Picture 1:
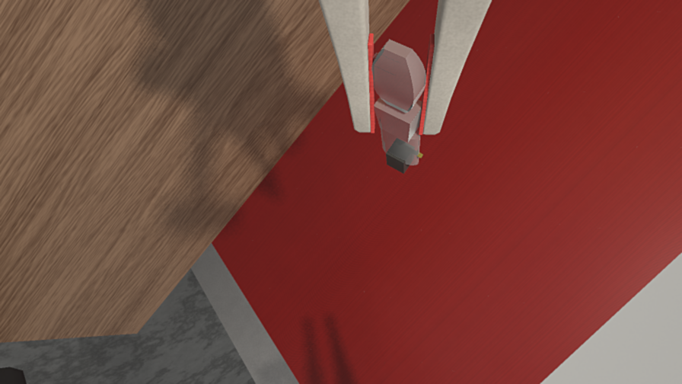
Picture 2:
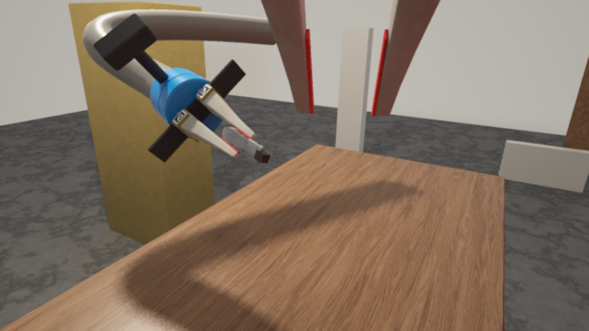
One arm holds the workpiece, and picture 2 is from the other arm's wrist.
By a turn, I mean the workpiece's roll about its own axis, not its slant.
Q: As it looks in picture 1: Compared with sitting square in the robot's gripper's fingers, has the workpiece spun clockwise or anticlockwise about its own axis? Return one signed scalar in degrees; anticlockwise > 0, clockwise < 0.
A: -29

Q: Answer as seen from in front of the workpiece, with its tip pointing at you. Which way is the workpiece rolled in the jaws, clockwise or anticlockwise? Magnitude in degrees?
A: Anticlockwise, 29°

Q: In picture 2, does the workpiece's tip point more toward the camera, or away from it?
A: Toward

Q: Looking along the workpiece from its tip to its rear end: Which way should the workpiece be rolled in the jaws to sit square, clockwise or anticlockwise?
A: Clockwise

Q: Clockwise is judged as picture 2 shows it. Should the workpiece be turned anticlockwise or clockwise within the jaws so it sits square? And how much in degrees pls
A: Clockwise, 29°
